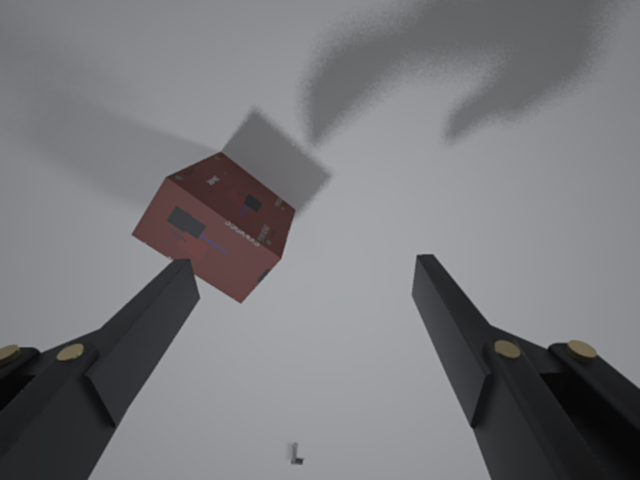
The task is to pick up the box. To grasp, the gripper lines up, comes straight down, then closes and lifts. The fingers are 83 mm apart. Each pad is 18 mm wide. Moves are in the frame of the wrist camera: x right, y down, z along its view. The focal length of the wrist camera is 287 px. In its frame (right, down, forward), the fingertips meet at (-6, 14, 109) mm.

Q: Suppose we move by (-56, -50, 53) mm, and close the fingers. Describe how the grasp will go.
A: It slips out as the fingers close.

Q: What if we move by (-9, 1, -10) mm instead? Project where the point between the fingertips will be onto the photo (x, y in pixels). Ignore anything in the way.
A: (274, 286)

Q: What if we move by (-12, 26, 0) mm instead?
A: (271, 347)

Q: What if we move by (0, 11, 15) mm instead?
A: (305, 297)

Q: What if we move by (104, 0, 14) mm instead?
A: (548, 273)
